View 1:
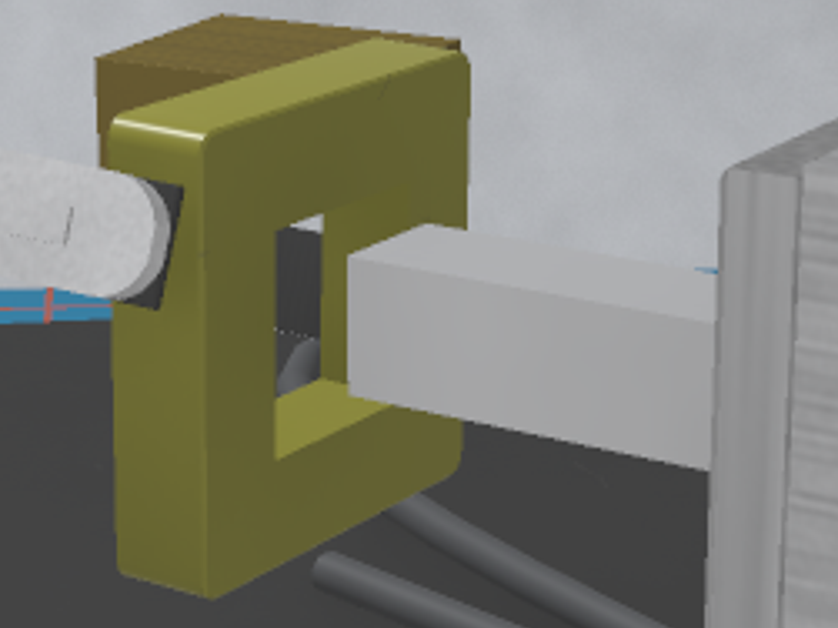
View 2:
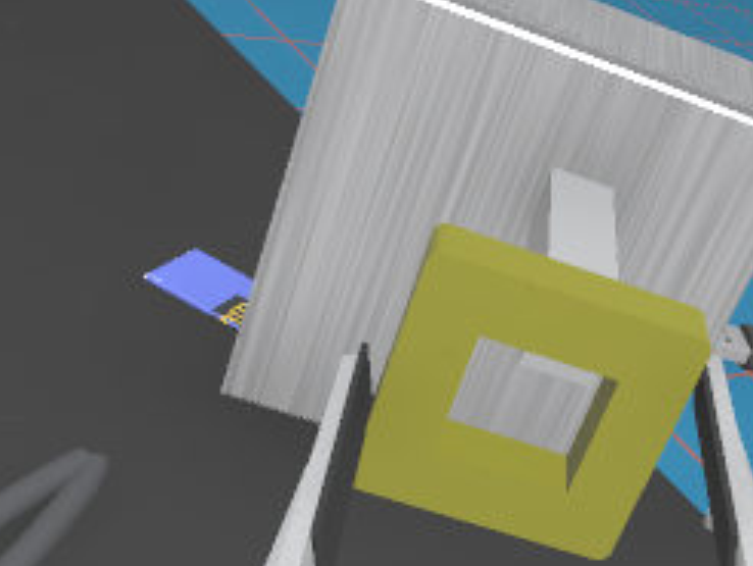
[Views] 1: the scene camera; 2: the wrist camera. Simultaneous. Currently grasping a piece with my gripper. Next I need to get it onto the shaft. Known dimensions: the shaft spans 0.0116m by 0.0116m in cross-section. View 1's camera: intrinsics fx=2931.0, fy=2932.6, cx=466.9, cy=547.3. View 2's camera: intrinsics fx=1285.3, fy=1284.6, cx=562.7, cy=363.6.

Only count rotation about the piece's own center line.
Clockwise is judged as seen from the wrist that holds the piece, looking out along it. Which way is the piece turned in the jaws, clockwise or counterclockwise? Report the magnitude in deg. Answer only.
21° clockwise
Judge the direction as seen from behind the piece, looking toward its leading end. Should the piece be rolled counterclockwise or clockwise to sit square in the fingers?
Counterclockwise
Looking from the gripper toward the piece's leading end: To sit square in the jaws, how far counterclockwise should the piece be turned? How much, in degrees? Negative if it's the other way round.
+21
